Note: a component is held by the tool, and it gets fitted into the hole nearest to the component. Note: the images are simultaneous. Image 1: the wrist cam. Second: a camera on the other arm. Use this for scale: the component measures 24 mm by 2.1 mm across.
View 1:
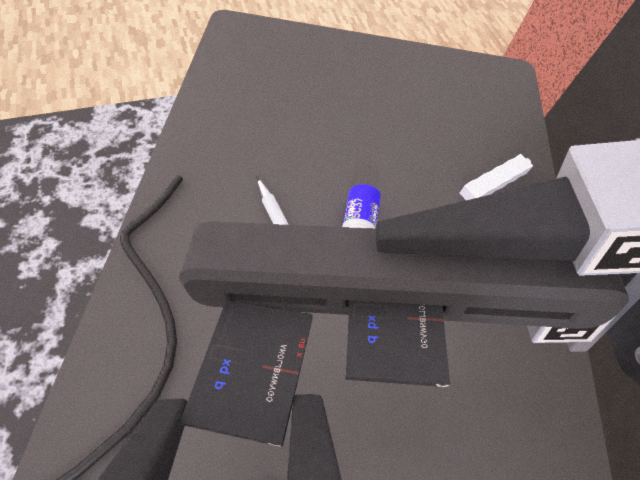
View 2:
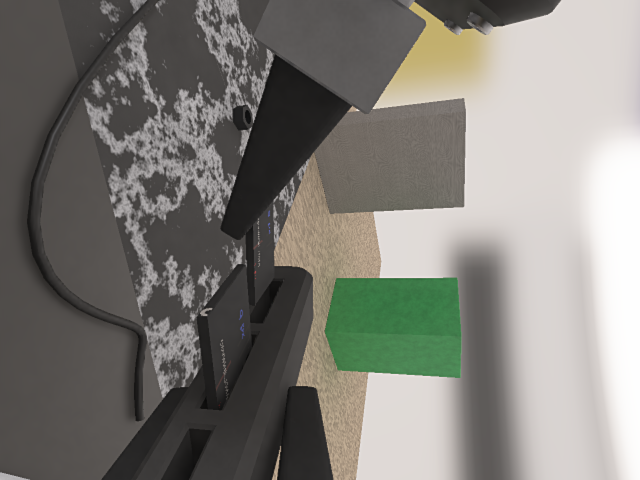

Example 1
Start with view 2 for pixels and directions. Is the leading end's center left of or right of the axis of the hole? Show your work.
Leading end at (262,290), hole at (265,298)
Gap along the axis ≈ 1.5 mm
Pushed straight in, it lands at (262,294)
Its miss has a component of 2.8 px left
Scale that way ≈ 3.4 px/mm
Offset = 2.8 / 3.4 = 0.8 mm
Answer: Left
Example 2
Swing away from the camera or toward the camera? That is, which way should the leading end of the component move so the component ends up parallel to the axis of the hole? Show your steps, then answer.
If it were straight, the component would be seen about 63° from end-on
It's seen about 70° from end-on
Its back end leans 70 - 63 = 7° away from the camera, so its leading end points toward the camera
Answer: Away
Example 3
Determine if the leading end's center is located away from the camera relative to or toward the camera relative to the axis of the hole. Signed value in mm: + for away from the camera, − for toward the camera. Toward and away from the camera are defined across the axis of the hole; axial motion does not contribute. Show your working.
View 2: leading end at (262,290), hole at (265,298)
View 1: leading end at (269,308), hole at (277,301)
Let g be the gap along the axis, d the offset away from view 2's camera, and s the offset to the right in view 2
s ≈ -0.8 mm
In view 2 it looks 2.5 mm out along the axis: 0.89 g + 0.46 d = 2.5
In view 1 it looks -1.8 mm across the axis (right is positive): -0.89 d - 0.46 s = -1.8
Solving: g = 1.5 mm, d = 2.4 mm
Answer: +2.4
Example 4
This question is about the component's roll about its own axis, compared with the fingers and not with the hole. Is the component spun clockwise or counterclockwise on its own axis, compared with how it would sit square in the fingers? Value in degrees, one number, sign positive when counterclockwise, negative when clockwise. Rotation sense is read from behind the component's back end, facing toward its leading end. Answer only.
+2
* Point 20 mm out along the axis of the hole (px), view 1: (264,375)
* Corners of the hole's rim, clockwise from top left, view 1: (227,294), (325,300), (326,307), (230,302)
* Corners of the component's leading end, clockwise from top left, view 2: (268,277), (274,277), (255,305), (247,305)
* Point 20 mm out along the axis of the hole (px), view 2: (261,234)
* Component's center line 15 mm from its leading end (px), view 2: (261,241)
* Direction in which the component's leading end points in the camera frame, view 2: [-0.01, 0.97, 0.23]
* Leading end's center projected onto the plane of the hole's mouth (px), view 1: (270,303)
